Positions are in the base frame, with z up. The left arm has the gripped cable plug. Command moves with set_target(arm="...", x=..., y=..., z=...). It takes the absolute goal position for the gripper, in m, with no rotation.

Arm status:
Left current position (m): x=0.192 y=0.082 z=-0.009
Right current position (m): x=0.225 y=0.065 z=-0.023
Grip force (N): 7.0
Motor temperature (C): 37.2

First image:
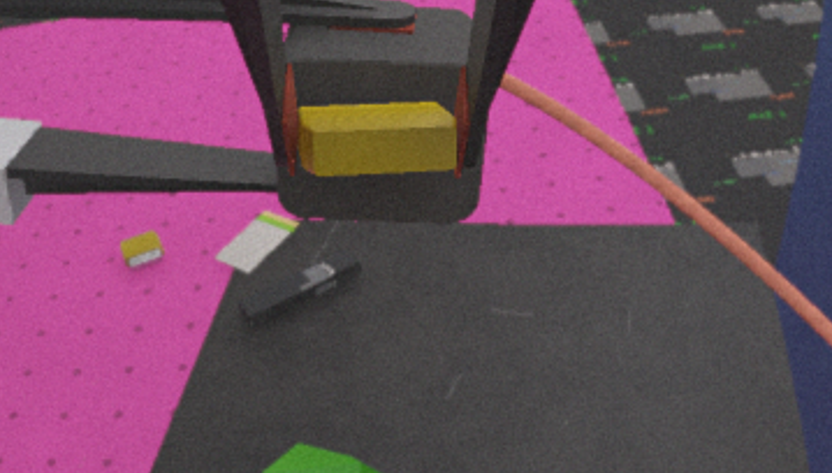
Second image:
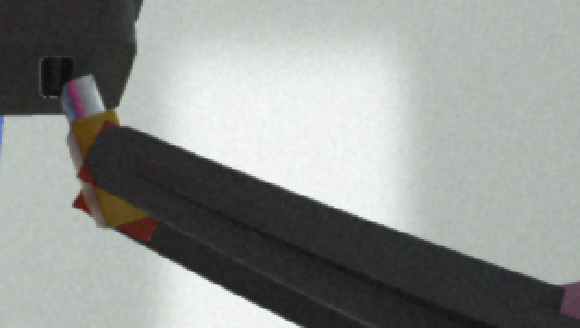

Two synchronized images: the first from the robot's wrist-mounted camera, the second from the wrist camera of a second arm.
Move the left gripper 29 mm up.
set_target(arm="left", x=0.192, y=0.082, z=0.020)
